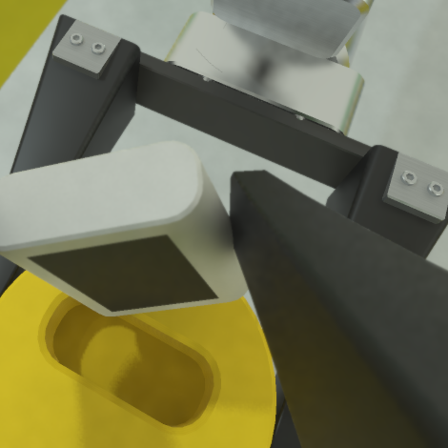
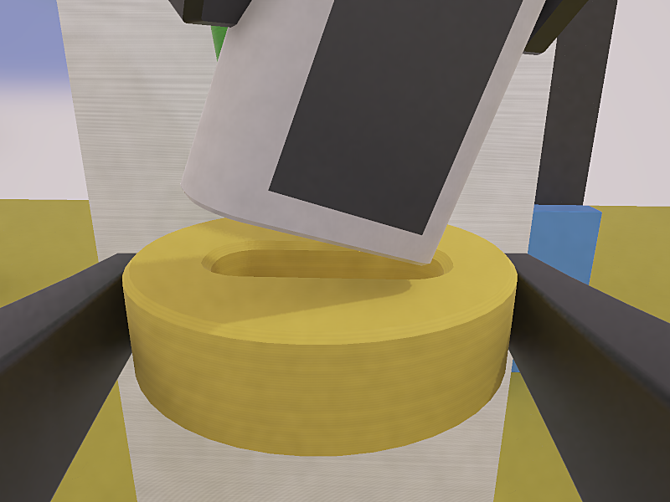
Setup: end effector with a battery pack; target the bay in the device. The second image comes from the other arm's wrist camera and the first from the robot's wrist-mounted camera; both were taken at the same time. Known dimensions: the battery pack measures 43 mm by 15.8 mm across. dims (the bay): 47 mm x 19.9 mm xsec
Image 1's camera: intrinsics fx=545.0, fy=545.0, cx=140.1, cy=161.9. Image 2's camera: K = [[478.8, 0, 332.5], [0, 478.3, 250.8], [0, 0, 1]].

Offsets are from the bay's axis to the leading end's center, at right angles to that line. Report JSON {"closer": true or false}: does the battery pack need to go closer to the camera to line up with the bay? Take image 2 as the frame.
{"closer": false}
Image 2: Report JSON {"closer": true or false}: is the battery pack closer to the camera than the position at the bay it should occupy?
{"closer": true}
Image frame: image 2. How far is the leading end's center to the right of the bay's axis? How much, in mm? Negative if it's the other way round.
-2
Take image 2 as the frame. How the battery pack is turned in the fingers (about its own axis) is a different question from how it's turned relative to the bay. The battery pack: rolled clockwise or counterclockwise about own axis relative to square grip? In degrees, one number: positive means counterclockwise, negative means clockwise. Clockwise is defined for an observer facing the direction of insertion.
-1
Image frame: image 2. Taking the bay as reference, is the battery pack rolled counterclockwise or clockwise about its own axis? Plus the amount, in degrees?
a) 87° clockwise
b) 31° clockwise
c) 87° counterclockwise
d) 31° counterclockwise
d
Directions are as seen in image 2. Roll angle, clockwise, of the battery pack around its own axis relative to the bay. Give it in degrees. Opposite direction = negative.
-31
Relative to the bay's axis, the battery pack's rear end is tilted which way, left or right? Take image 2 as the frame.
right
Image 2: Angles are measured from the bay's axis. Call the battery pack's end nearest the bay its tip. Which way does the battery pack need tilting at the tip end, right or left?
Right
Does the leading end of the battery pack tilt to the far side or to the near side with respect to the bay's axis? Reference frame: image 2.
near side
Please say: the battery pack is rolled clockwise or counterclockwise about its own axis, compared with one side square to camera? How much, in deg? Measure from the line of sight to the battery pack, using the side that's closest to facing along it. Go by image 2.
31° counterclockwise
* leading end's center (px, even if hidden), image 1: (168, 279)
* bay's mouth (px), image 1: (128, 356)
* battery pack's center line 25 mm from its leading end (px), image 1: (135, 246)
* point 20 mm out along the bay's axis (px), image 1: (128, 348)
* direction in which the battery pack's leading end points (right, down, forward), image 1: [0.33, 0.46, 0.82]
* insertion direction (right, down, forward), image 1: [-0.02, 0.41, 0.91]
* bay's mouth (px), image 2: (327, 257)
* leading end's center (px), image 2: (317, 229)
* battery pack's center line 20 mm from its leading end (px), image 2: (364, 105)
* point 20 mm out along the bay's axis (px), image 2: (327, 159)
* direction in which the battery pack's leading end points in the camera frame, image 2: [-0.35, 0.91, 0.21]
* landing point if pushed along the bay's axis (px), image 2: (317, 297)
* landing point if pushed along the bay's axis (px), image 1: (165, 288)
